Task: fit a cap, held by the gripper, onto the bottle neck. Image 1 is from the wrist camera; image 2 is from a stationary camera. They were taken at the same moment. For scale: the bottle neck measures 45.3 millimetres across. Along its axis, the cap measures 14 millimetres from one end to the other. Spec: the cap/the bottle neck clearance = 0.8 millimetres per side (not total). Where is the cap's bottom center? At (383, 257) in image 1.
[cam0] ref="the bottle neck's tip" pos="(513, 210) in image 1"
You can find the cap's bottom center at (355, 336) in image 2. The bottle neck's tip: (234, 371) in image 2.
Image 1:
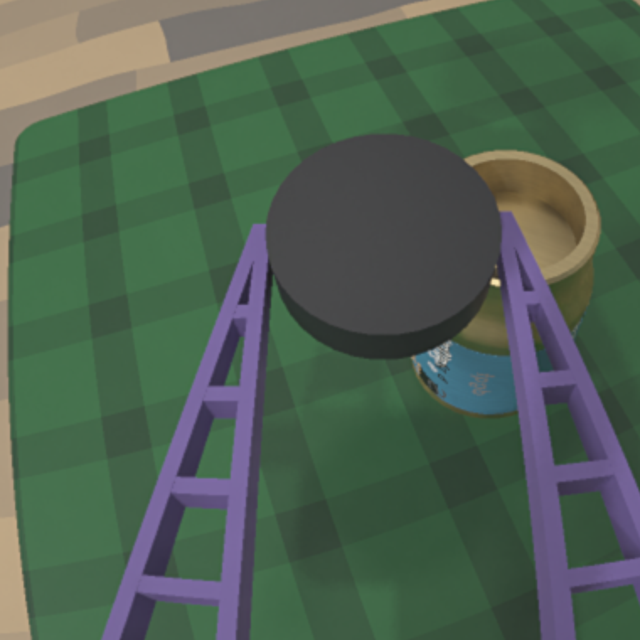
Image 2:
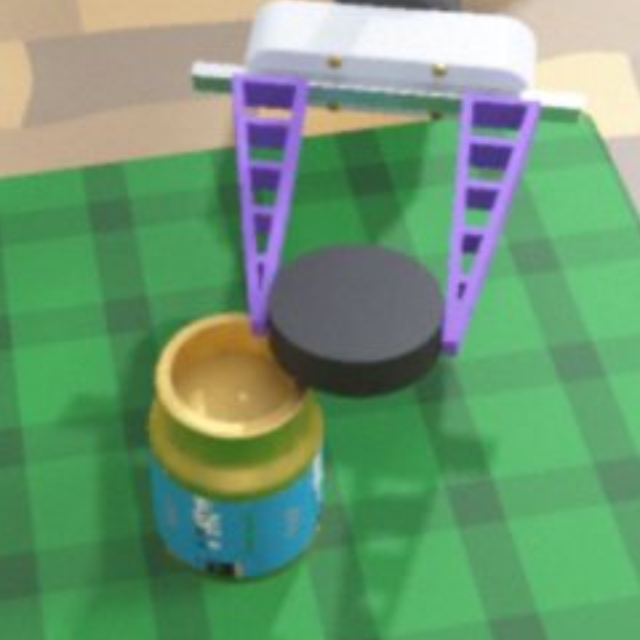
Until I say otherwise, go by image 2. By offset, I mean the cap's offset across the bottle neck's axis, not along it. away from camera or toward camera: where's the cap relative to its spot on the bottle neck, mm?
away from camera, 10.7 mm
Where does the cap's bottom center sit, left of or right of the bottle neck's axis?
Right
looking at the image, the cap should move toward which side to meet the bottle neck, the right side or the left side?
the left side
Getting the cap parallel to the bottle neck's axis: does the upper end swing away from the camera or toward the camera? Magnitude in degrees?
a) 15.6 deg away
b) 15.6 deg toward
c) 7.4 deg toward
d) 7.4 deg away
c
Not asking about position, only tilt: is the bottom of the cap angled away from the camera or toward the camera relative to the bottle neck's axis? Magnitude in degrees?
Toward, 7.4 deg
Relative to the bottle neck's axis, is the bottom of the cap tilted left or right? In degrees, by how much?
Right, 0.5 deg
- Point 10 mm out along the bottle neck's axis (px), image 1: (518, 183)
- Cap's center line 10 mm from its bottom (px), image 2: (355, 310)
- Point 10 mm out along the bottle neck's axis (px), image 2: (233, 349)
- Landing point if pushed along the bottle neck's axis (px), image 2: (354, 344)
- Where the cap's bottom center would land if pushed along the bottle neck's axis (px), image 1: (384, 266)
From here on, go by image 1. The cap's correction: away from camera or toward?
Away from the camera.
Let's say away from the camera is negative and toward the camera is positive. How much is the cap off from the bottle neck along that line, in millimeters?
+19.9 mm
